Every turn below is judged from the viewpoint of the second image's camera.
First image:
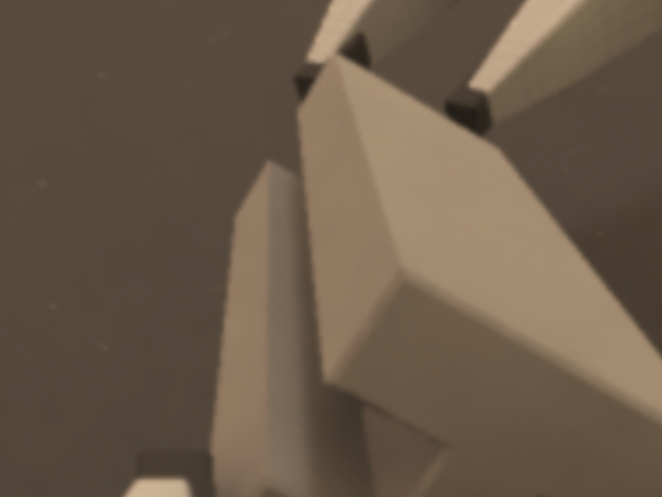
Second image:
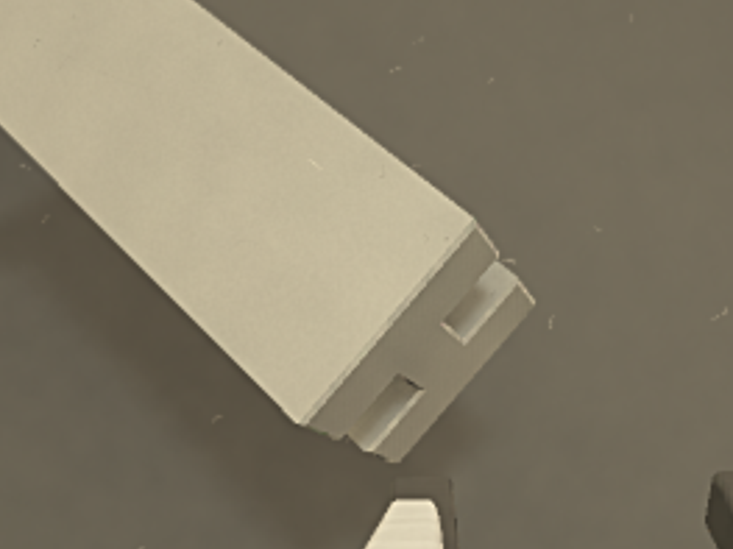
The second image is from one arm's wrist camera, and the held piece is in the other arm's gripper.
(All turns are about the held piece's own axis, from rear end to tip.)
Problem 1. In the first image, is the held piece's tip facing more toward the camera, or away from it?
Away
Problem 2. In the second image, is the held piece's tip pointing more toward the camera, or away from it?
Toward
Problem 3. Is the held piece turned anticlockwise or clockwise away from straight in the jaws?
Anticlockwise
